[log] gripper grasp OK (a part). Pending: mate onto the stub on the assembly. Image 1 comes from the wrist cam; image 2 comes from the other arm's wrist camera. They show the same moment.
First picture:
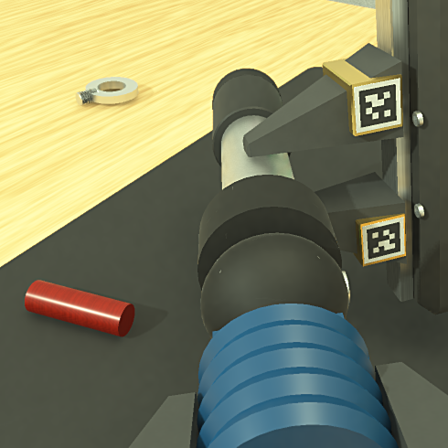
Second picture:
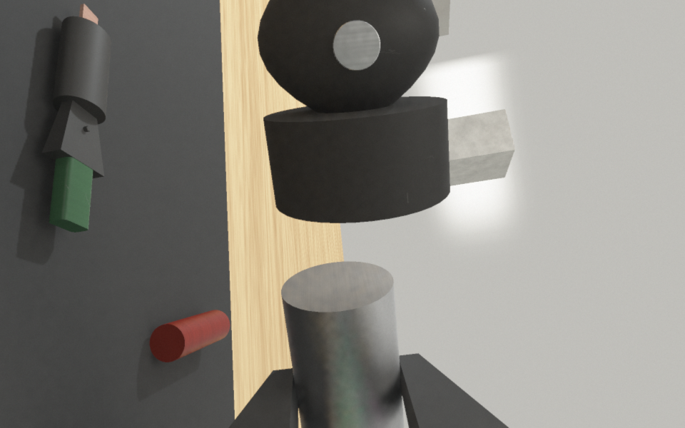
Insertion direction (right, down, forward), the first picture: [-0.08, -0.43, 0.90]
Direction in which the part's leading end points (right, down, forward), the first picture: [-0.08, -0.43, 0.90]
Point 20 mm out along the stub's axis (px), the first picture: (268, 256)
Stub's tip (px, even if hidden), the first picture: (263, 220)
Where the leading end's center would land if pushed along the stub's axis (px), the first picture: (260, 199)

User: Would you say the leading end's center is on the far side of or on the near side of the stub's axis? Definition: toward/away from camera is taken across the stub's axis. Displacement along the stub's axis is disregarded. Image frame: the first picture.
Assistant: Near side

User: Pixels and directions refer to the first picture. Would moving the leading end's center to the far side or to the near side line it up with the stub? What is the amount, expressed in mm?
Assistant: 7 mm to the far side
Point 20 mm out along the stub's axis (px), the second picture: (327, 194)
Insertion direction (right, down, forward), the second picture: [0.10, 0.95, 0.30]
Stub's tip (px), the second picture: (337, 284)
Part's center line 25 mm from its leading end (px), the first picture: (272, 288)
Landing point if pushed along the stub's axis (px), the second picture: (369, 280)
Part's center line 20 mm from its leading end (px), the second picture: (353, 94)
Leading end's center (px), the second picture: (362, 195)
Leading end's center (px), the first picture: (265, 233)

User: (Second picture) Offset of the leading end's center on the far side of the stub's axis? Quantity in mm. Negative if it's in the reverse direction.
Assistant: 0
